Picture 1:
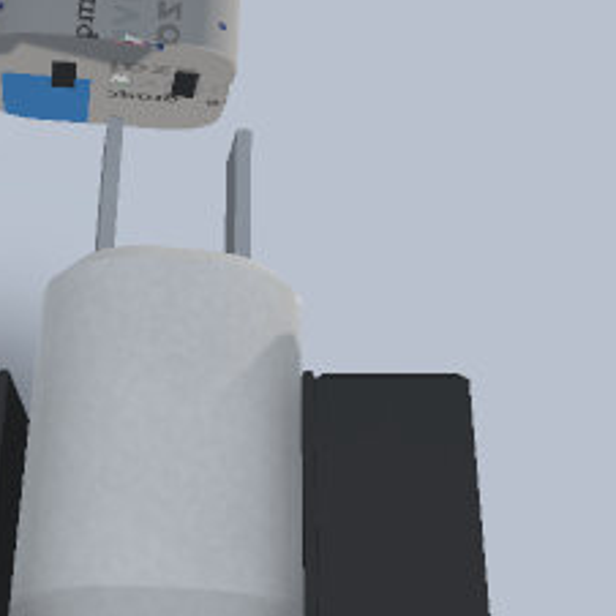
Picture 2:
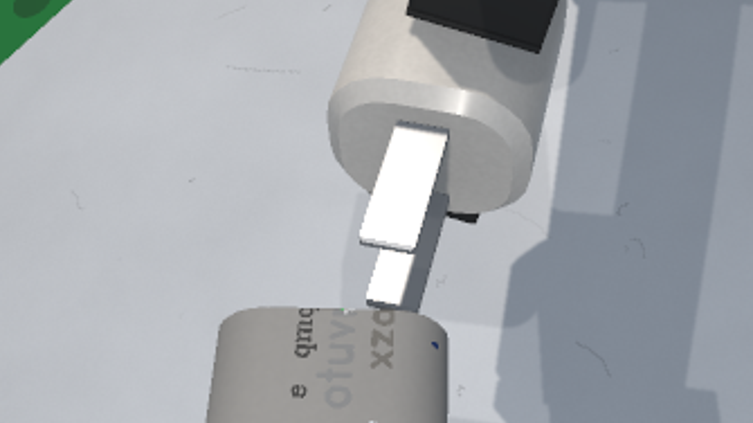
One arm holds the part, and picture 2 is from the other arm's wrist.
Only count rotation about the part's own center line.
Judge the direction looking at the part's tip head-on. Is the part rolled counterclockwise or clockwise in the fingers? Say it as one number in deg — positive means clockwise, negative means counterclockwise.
-11

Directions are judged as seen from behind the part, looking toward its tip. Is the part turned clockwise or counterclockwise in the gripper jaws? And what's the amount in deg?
11 degrees clockwise
